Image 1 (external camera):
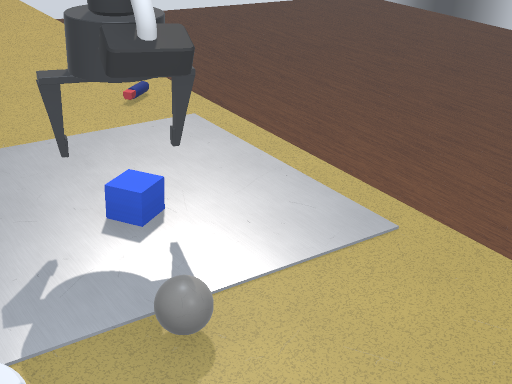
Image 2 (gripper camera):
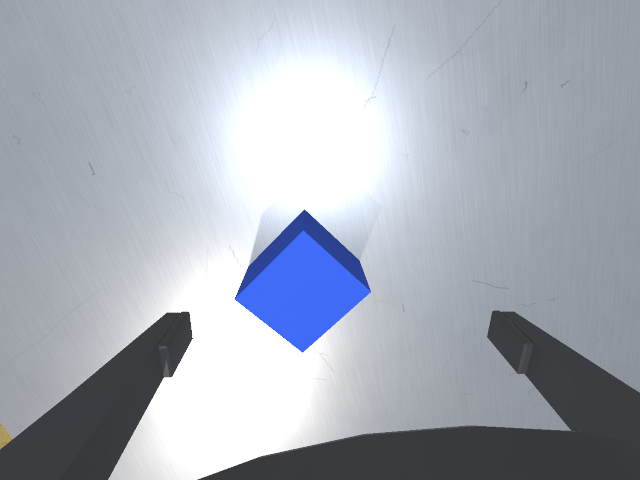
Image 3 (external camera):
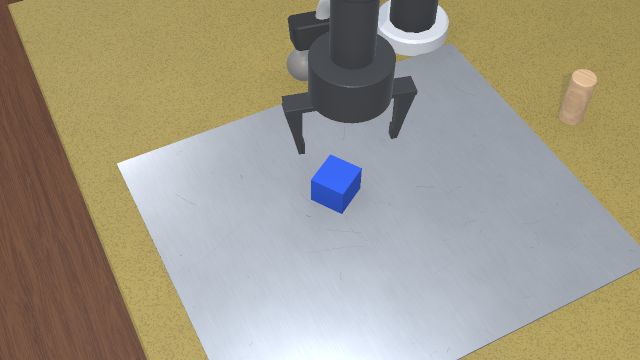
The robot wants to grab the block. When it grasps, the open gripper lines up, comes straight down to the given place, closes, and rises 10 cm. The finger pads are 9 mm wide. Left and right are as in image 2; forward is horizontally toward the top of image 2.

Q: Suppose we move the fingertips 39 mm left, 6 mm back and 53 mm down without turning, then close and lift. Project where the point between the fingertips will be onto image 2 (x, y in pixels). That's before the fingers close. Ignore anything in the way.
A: [242, 269]

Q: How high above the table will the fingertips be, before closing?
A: 13 mm

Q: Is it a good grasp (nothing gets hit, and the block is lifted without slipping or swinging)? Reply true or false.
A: false

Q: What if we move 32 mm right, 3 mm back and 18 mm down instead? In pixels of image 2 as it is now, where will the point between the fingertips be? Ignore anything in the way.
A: [429, 301]

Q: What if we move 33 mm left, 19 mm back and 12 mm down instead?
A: [241, 354]

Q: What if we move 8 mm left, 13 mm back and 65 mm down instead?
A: [313, 272]
